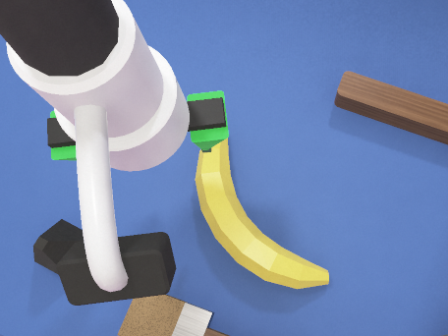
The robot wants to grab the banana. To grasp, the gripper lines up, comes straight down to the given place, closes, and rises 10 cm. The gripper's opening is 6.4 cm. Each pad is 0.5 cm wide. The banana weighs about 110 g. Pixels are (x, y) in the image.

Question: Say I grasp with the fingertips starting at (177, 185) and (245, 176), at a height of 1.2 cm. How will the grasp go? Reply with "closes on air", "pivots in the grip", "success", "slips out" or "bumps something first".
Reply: success
